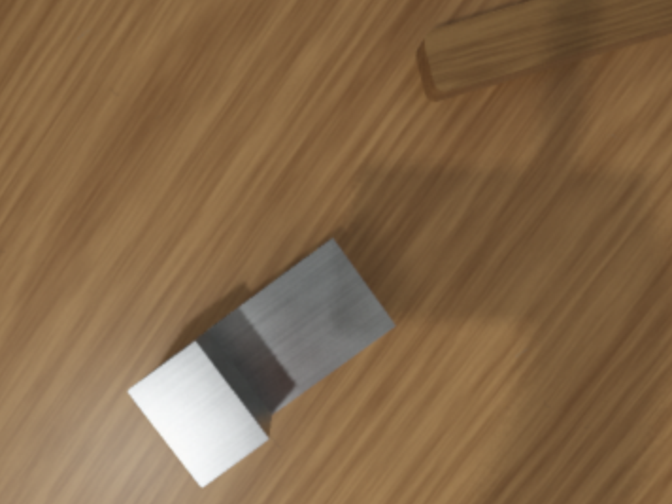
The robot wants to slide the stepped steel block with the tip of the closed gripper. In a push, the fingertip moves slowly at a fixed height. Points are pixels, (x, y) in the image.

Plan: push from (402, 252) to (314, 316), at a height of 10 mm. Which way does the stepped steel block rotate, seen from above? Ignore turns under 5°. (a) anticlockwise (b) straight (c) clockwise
b
